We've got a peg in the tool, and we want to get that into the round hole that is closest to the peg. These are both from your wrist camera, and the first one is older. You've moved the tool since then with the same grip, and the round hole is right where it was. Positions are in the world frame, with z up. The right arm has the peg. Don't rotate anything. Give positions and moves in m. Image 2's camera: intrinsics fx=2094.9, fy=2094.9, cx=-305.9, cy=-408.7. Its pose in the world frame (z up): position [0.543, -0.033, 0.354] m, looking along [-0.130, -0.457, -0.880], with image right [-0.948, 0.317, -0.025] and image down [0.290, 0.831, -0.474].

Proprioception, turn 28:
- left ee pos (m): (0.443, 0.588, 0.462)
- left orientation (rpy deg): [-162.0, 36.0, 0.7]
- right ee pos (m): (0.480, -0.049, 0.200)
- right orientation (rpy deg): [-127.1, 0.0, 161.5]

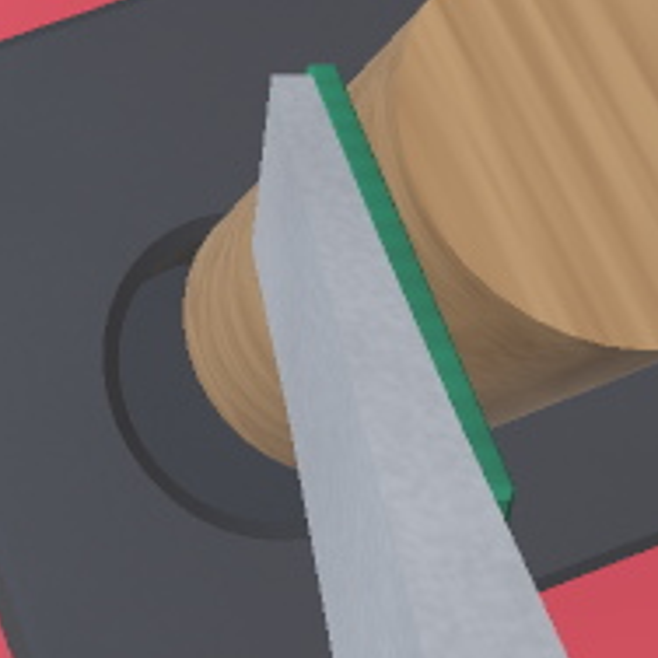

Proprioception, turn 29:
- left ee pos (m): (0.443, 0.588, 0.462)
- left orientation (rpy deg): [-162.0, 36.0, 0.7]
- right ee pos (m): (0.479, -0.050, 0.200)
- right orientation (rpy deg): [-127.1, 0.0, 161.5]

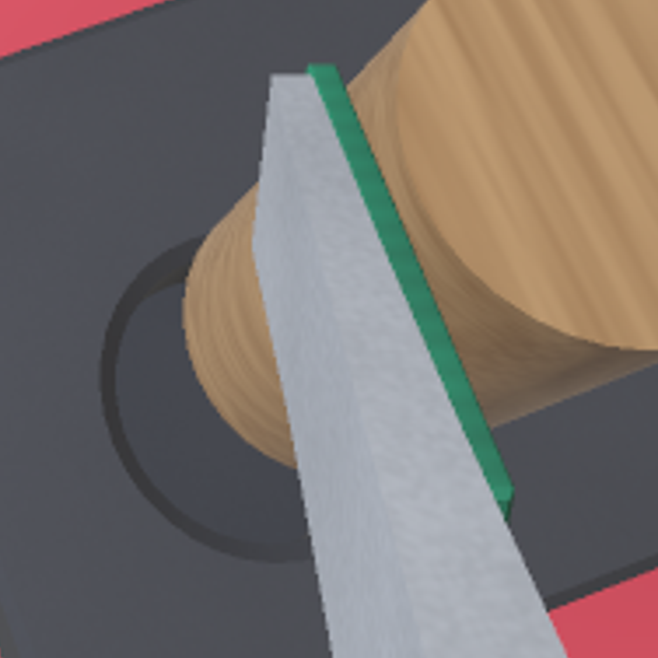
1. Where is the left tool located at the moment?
(0.443, 0.588, 0.462)

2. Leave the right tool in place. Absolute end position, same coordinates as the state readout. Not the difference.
(0.479, -0.050, 0.200)

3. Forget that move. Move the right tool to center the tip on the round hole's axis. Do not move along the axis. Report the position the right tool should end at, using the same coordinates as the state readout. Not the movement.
(0.480, -0.048, 0.200)
